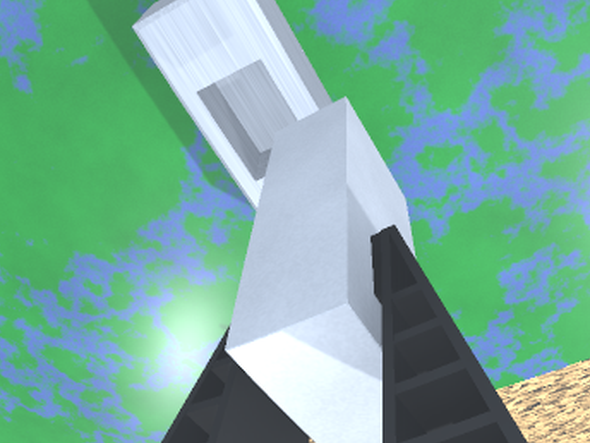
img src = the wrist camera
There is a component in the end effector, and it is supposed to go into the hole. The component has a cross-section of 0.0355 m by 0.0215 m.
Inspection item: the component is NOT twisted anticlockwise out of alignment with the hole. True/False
False
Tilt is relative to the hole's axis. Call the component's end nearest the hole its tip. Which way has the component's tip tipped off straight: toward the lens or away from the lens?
Away from the lens, by 3°.
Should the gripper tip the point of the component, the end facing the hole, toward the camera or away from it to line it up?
Toward the camera
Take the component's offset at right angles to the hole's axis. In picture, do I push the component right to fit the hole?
No
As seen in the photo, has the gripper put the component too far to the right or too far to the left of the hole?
It has put it too far to the right.
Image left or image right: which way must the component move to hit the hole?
Image left
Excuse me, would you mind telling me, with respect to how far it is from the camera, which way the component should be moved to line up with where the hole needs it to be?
Farther from the camera
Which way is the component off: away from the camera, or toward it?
toward
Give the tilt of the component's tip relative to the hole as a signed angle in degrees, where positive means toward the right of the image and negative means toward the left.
+2°
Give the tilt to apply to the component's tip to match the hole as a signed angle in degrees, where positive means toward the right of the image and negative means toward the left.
-2°
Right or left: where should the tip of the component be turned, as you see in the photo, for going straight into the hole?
left
